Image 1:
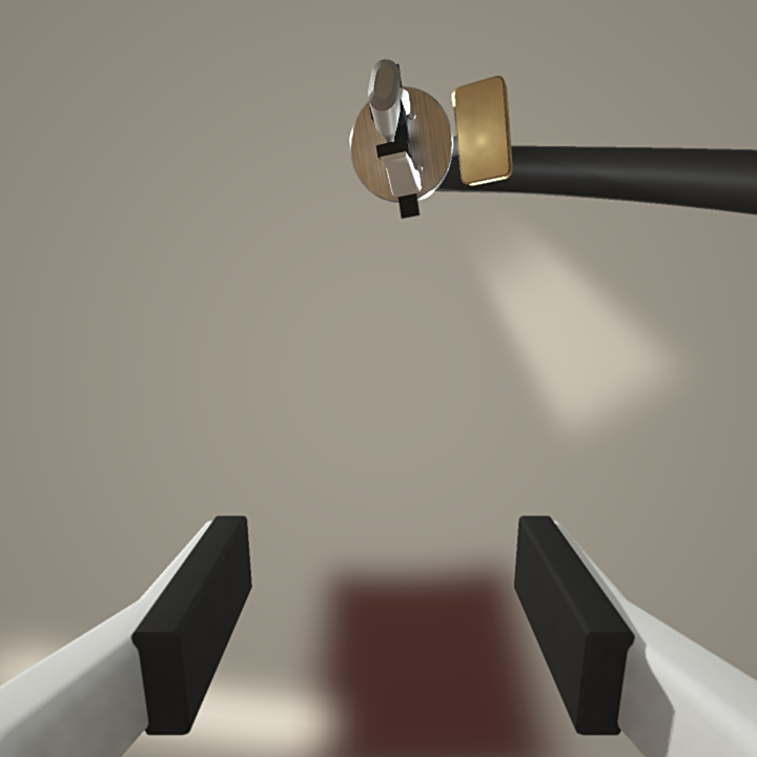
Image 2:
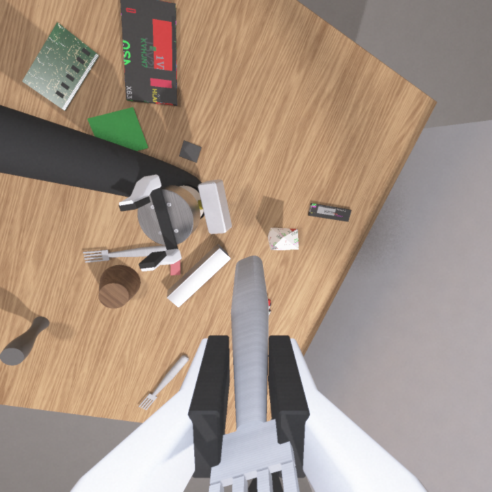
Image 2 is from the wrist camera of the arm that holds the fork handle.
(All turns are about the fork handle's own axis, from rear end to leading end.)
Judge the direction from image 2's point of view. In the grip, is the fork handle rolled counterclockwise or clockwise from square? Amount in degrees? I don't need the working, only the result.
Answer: 22 degrees counterclockwise
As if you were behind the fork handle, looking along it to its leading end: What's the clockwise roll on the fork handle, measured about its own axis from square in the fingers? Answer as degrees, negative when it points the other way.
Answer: -22
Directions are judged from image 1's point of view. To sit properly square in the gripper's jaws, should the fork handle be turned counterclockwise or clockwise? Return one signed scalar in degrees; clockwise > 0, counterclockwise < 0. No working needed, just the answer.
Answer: -22
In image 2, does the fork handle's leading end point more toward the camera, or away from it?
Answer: Away
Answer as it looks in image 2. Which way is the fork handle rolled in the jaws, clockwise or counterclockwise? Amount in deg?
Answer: 22 degrees counterclockwise
